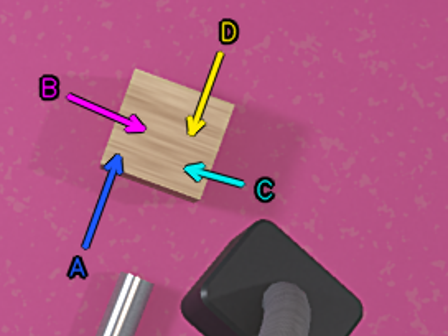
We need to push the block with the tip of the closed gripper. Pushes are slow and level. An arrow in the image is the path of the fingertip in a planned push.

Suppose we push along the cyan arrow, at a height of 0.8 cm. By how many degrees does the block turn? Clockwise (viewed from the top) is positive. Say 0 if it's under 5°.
20
